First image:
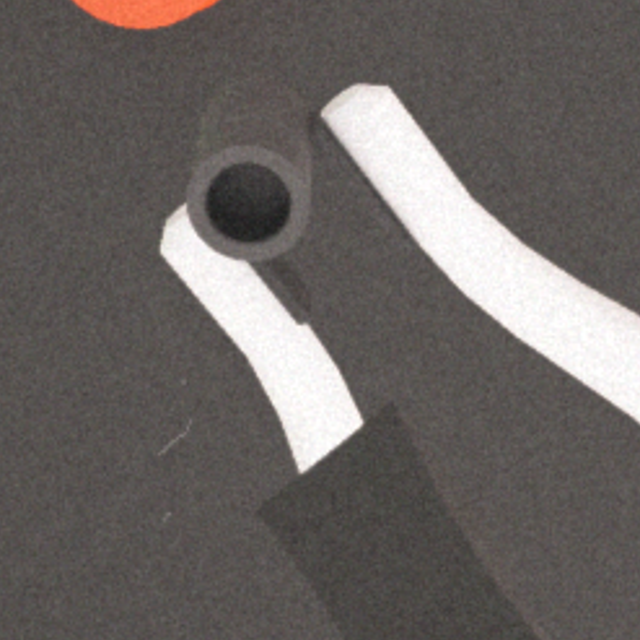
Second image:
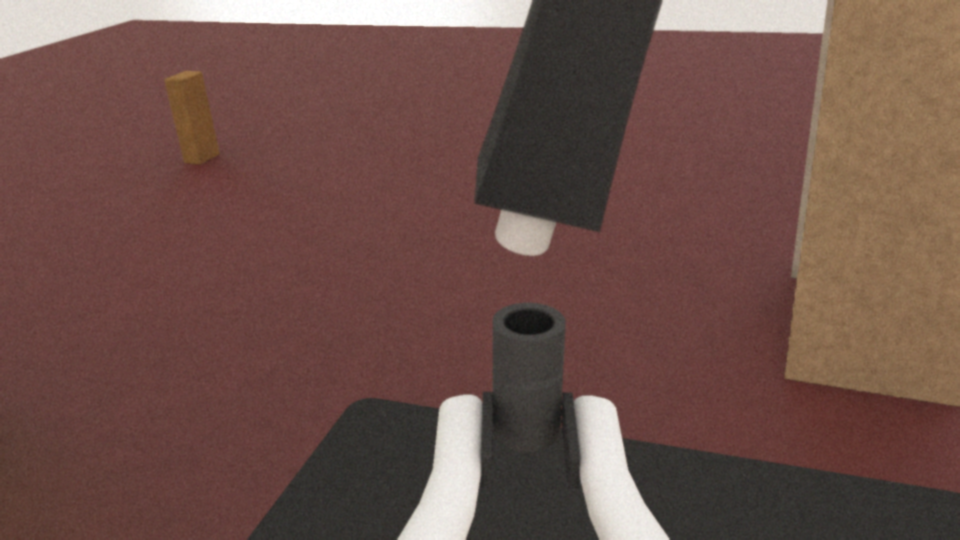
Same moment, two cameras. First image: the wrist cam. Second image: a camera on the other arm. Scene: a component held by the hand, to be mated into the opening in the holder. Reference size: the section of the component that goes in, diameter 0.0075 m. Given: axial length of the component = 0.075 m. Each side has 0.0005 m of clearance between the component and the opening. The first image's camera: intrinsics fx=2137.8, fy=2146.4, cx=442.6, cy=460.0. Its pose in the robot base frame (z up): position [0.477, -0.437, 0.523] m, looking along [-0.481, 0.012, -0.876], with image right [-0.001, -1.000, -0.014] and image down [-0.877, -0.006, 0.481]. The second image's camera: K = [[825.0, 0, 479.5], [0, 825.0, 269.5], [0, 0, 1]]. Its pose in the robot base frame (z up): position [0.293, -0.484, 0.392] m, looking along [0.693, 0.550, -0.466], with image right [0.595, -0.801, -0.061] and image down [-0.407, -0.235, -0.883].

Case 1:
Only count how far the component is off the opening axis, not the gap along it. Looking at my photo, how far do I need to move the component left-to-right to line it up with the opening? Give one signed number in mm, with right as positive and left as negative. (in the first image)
-12.2 mm
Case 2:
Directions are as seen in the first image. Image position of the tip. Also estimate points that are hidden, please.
[352, 480]
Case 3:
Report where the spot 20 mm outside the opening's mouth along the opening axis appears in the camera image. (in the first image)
[237, 278]
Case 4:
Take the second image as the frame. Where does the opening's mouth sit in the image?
[528, 321]
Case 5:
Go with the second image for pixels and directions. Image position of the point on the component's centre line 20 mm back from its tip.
[562, 104]
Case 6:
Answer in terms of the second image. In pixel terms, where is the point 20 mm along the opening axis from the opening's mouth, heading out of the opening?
[531, 216]
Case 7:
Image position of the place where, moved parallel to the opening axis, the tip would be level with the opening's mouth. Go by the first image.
[353, 368]
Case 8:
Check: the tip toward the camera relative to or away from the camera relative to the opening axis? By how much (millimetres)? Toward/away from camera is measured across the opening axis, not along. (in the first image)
Away, 17.6 mm
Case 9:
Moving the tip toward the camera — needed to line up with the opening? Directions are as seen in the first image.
Yes
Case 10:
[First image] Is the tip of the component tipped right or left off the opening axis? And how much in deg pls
Left, 12°
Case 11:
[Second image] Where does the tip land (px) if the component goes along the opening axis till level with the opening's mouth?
[518, 395]
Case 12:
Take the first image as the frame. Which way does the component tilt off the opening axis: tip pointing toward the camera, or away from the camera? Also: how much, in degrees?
Away, 7°
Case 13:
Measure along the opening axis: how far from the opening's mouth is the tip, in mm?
25.9 mm
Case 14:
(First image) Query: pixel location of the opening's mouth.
[247, 204]
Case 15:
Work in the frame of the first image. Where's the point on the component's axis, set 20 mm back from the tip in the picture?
[401, 562]
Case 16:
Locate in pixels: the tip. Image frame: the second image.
[521, 241]
